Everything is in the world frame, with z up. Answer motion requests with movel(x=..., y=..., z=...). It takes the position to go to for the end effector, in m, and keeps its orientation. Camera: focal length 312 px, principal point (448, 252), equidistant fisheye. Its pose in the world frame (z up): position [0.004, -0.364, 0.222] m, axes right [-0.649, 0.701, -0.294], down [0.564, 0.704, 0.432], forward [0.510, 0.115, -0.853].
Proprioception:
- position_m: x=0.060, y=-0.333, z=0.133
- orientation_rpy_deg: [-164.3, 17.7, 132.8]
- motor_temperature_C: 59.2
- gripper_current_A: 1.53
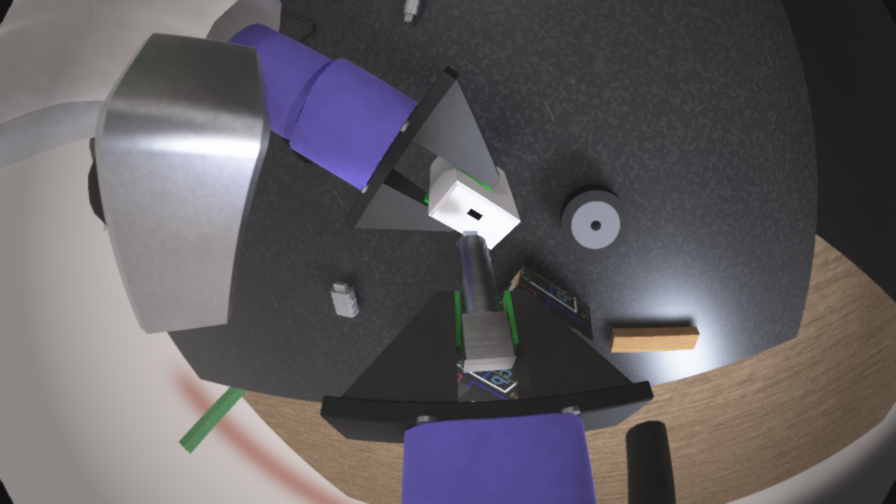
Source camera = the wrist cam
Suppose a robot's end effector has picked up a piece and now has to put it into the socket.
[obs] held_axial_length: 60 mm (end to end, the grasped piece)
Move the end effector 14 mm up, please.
movel(x=0.060, y=-0.333, z=0.147)
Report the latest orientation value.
[-164.3, 17.7, 132.8]
